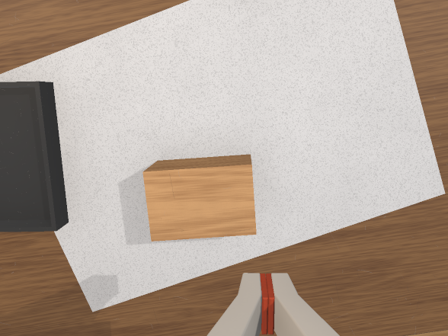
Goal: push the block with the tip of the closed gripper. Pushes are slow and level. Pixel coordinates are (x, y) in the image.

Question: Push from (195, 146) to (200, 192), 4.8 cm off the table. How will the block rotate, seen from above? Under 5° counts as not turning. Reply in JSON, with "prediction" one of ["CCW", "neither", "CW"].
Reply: {"prediction": "neither"}
